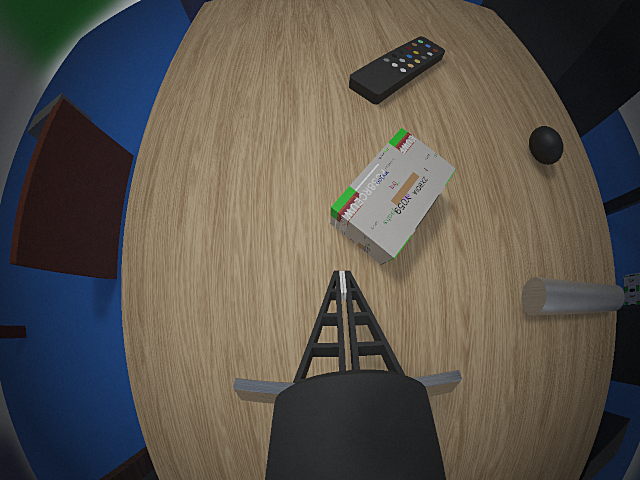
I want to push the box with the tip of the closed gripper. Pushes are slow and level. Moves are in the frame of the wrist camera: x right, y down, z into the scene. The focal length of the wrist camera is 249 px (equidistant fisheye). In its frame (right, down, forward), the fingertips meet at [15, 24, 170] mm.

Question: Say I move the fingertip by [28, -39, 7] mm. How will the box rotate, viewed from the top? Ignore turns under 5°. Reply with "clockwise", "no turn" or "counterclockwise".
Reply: no turn
